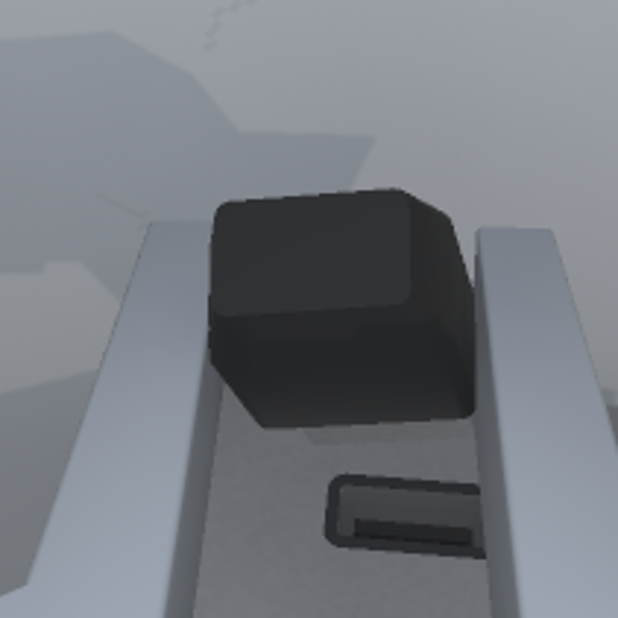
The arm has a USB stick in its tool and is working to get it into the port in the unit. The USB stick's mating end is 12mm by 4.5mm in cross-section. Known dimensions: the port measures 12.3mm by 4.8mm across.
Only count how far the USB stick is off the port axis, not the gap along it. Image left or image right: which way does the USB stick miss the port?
Image left
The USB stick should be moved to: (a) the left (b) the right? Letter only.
b
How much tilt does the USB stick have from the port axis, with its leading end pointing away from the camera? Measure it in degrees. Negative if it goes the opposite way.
17
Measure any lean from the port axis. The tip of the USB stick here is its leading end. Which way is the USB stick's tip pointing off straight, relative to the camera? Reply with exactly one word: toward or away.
away
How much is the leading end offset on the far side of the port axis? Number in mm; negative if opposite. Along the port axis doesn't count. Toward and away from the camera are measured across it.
-1.5
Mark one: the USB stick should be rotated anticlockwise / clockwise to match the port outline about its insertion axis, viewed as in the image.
clockwise
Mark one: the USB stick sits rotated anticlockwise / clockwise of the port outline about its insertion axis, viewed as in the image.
anticlockwise
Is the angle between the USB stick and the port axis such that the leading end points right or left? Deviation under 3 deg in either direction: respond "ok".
right
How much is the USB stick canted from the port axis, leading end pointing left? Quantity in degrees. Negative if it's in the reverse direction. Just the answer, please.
-9
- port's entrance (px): (414, 516)
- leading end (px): (393, 412)
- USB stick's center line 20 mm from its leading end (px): (344, 318)
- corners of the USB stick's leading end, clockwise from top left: (312, 388), (474, 378), (476, 438), (312, 446)
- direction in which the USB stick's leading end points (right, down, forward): [0.20, 0.36, 0.91]
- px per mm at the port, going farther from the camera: 10.8
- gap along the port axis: 16.9 mm
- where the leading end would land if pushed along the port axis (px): (386, 530)
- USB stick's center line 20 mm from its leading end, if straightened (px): (403, 238)
